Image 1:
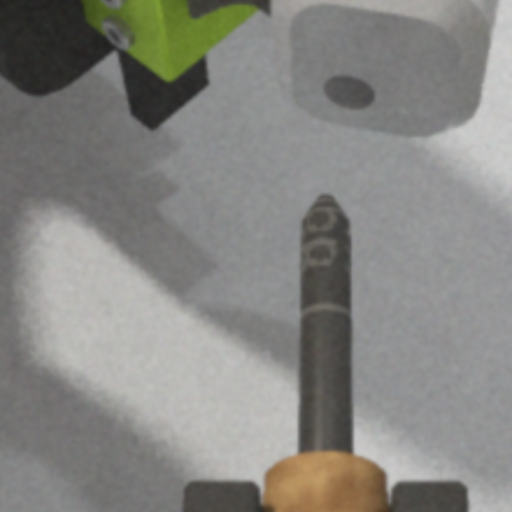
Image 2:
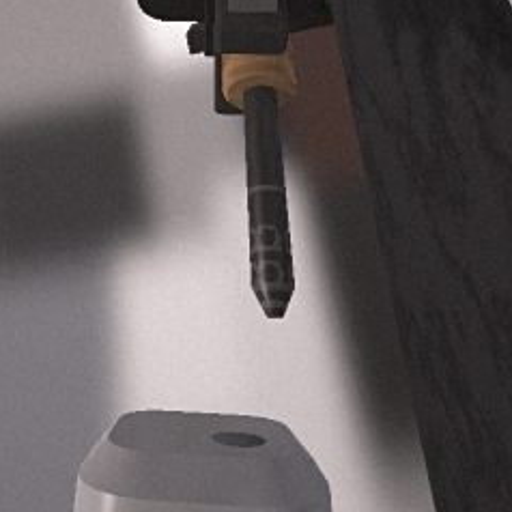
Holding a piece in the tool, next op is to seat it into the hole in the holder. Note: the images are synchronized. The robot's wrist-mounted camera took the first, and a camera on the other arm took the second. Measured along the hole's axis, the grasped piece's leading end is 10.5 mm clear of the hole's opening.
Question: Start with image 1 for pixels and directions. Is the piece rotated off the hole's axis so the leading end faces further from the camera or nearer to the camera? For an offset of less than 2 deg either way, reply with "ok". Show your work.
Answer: If it were straight, the piece would be seen about 58° from end-on
It's seen about 57° from end-on
Its tail end leans 58 - 57 = 1° nearer to the camera, so its leading end points further from the camera
Answer: ok
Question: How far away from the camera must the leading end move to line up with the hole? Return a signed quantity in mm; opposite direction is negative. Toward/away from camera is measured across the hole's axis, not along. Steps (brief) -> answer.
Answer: Image 1: leading end at (325, 199), hole at (349, 92)
Image 2: leading end at (275, 317), hole at (238, 439)
Let g be the gap along the axis, d the offset away from image 1's camera, and s the offset to the right in image 1
s ≈ 0.5 mm
In image 1 it looks 10.8 mm out along the axis: 0.79 g + 0.61 d = 10.8
In image 2 it looks 4.1 mm across the axis (right is positive): 1.0 d + 0.09 s = 4.1
Solving: g = 10.5 mm, d = 4.1 mm
Answer: -4.1
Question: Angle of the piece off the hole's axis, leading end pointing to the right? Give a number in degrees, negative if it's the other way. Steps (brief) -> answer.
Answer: Leading end at (325, 199)
30 mm back along its center line: (325, 492)
If it were straight, that would be at (250, 485)
The difference has a component of 75.0 px to the right
At about 11.7 px/mm, that's 75.0 / 11.7 = 6.4 mm
Its tail end leans asin(6.4 / 30) = 12° that way, so its leading end points to the left
Answer: -12
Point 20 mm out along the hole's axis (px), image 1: (304, 259)
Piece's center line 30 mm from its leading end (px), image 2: (258, 84)
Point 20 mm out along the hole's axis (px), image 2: (235, 221)
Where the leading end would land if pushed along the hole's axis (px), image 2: (280, 441)
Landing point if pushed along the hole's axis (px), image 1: (347, 116)
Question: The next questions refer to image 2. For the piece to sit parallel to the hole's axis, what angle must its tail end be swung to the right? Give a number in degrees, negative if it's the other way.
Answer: 1
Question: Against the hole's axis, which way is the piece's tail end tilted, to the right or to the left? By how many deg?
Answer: Left, 1 deg
